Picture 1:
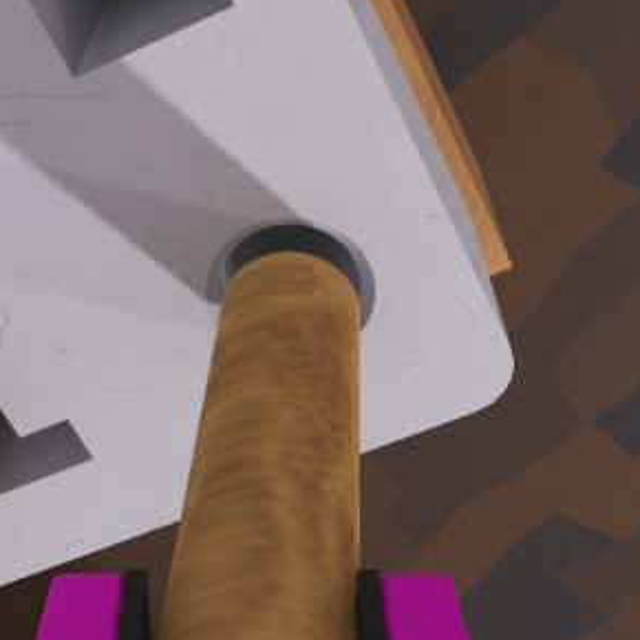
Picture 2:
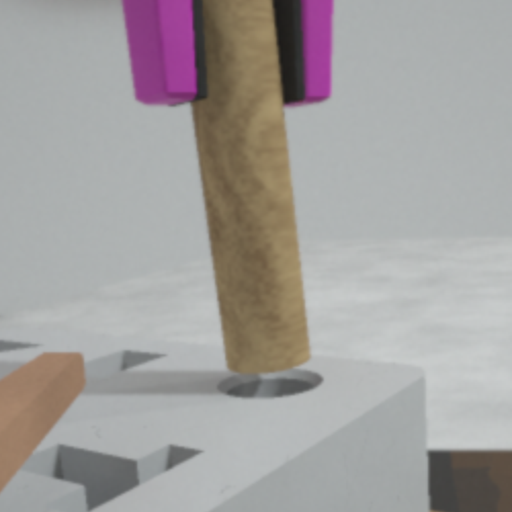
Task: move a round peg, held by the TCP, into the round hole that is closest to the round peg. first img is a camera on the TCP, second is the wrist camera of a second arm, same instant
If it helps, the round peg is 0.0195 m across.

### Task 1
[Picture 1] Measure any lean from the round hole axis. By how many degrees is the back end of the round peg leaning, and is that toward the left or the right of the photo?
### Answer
3°, toward the left.
